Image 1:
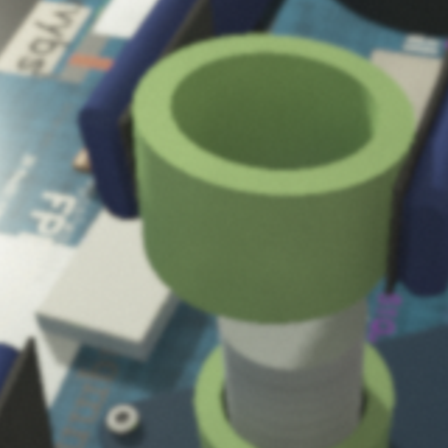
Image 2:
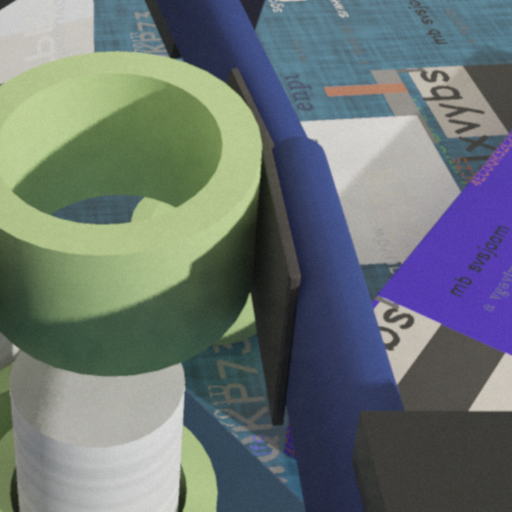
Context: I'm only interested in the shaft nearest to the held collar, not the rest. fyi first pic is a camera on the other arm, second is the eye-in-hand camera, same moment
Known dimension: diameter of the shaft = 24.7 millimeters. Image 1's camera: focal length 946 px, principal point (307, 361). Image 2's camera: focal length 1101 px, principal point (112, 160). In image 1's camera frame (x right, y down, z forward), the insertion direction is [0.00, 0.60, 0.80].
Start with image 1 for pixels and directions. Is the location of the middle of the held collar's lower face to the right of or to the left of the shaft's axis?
left
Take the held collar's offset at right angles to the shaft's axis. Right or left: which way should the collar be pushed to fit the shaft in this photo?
It should be pushed to the right.
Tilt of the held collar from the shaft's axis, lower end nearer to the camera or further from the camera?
nearer
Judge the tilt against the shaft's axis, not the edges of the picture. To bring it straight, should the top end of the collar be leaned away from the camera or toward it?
Lean it 5 degrees toward the camera.
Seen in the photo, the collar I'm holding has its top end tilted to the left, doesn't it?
No
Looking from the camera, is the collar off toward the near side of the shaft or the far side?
Near side
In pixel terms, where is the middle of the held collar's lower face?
(267, 237)
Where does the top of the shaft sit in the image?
(292, 308)
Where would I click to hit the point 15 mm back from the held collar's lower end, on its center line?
(273, 152)
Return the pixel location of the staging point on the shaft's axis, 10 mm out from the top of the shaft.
(292, 266)
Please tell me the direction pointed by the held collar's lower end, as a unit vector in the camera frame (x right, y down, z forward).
[-0.08, 0.67, 0.74]
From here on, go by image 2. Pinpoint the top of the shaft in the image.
(97, 377)
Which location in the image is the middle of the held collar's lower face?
(115, 266)
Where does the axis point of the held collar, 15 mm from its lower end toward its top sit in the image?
(111, 185)
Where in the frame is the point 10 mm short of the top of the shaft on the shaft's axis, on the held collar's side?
(96, 327)
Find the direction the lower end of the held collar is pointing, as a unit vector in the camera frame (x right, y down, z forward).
[0.04, 0.74, 0.68]
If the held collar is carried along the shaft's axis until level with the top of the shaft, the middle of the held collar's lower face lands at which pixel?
(115, 362)
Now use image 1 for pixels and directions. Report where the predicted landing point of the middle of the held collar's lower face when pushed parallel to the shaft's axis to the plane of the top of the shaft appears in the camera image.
(271, 317)
